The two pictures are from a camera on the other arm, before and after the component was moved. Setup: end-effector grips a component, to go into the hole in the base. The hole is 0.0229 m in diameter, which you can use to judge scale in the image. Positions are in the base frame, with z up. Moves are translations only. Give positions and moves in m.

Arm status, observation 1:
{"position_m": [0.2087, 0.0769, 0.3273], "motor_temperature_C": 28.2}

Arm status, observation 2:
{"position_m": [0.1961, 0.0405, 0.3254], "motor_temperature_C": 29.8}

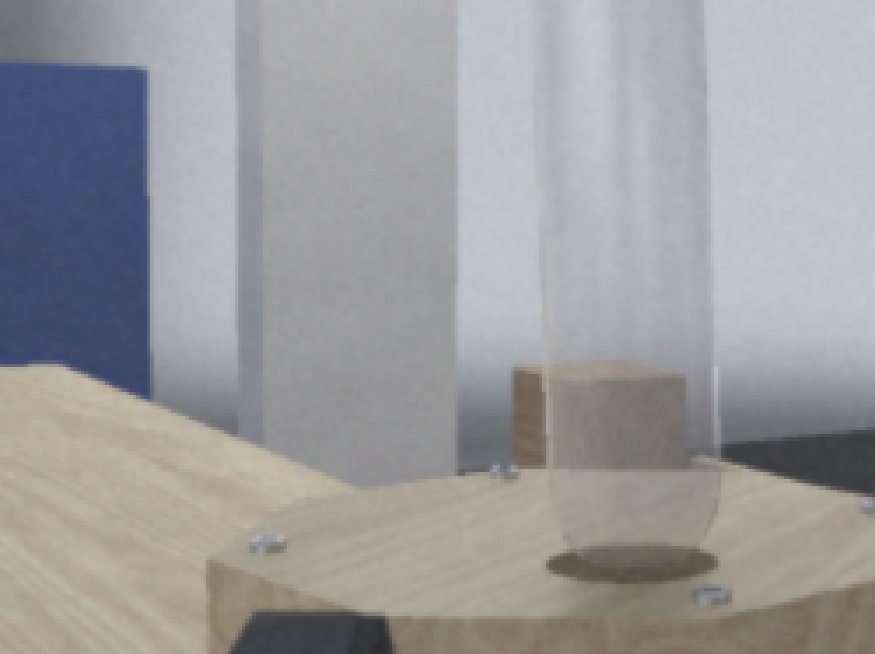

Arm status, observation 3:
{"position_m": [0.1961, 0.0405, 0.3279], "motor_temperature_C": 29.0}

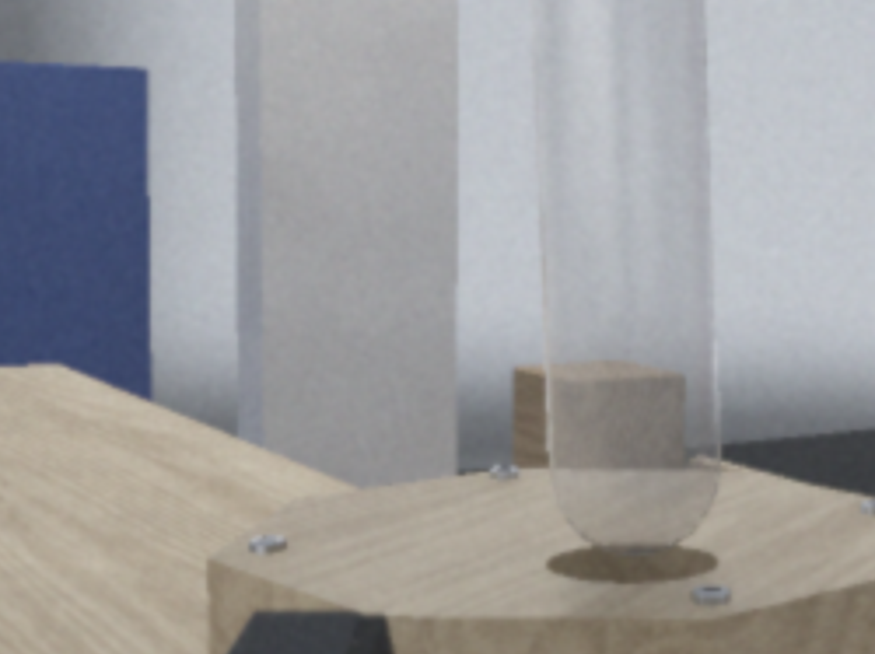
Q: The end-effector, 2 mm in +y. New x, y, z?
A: [0.1961, 0.0425, 0.3279]
